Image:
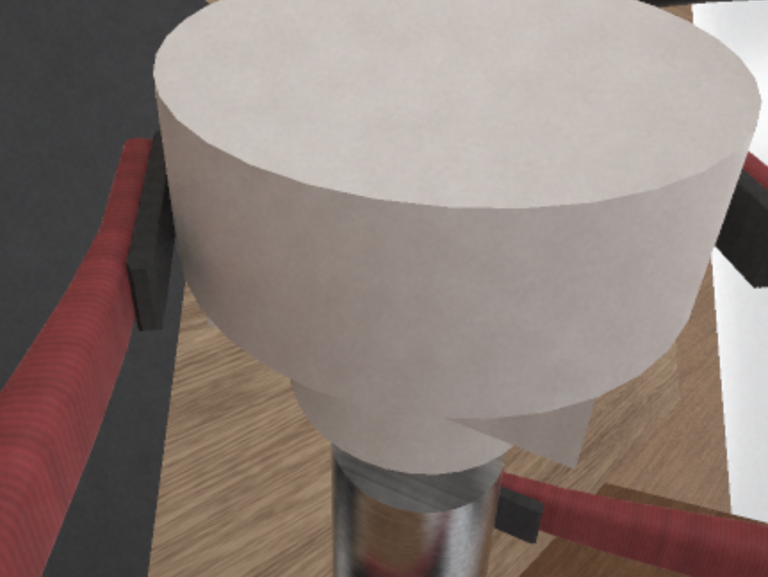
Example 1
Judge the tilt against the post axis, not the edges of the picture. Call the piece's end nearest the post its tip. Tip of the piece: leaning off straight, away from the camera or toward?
Away
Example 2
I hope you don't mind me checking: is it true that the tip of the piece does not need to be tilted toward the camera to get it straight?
No
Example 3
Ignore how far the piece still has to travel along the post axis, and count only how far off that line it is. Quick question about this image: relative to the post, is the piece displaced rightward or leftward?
It's displaced leftward.
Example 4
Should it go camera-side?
Yes.
